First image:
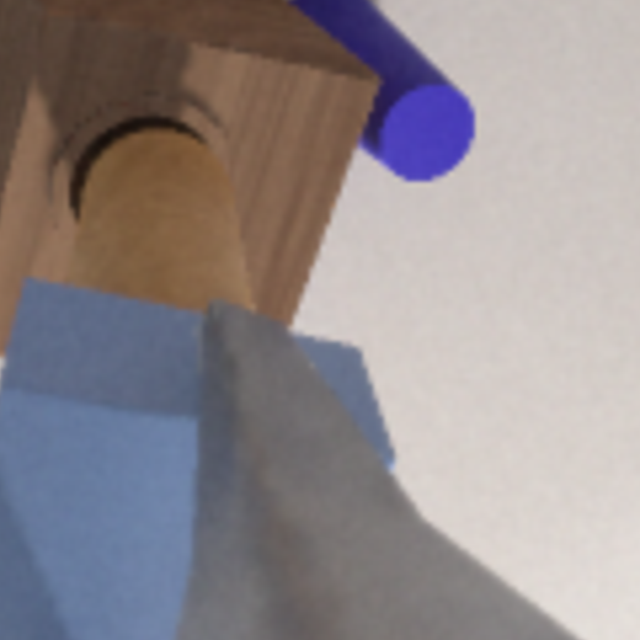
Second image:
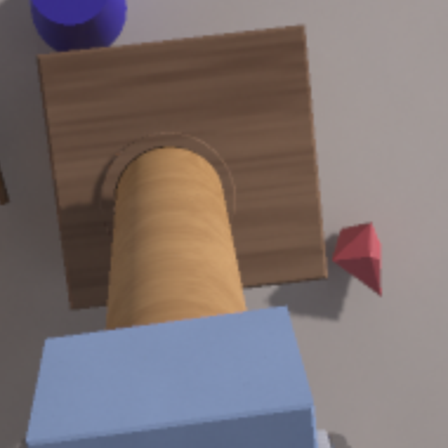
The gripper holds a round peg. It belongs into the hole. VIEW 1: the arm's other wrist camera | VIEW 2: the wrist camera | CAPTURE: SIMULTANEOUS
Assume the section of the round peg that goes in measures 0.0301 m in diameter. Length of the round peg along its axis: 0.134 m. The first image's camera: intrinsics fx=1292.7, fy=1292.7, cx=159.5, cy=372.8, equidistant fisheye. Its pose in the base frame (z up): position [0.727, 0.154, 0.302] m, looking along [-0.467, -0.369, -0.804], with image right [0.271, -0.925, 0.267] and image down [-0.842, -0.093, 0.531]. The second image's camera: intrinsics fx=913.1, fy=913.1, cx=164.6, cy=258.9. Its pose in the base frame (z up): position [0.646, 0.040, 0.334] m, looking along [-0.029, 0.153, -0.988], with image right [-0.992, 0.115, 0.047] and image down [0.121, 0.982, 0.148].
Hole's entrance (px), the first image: (144,187)
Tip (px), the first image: (158,202)
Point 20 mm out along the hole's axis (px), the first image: (171,230)
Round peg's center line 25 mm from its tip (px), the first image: (157,244)
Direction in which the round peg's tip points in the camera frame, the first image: [0.00, -0.43, 0.90]
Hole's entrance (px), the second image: (168,200)
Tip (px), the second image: (169,198)
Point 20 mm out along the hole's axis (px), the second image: (171,207)
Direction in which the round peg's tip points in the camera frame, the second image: [-0.02, -0.44, 0.90]
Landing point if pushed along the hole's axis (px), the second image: (168,196)
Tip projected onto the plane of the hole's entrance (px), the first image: (149,189)
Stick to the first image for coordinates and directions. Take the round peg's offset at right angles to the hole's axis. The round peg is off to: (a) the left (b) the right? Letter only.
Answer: b
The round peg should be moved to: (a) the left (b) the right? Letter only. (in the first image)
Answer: a
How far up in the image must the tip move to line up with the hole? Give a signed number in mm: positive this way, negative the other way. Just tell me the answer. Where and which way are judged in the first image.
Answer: 0.6
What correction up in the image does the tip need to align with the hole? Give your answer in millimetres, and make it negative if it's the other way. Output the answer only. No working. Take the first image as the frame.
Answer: 0.6
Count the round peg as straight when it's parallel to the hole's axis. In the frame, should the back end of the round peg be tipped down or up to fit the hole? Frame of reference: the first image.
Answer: down
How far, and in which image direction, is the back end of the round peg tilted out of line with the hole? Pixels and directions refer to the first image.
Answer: 15.3° to the left
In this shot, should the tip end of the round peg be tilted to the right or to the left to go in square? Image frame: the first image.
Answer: It should be tilted to the left.
